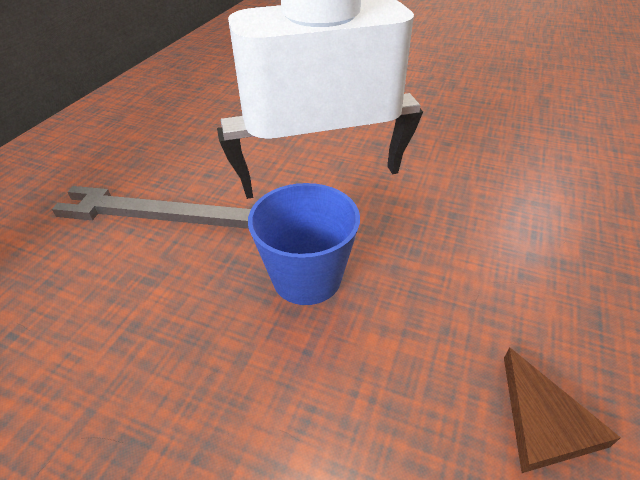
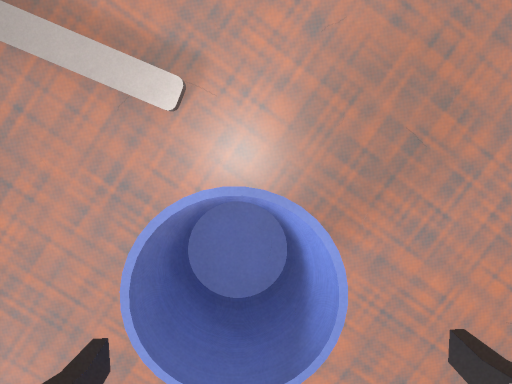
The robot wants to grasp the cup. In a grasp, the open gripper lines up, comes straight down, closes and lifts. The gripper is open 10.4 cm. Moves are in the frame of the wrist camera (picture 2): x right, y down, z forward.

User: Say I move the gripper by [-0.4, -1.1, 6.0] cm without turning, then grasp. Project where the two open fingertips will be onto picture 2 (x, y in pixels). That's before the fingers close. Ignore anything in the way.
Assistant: [147, 278] and [377, 273]

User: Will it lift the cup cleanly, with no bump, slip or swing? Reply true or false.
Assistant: false
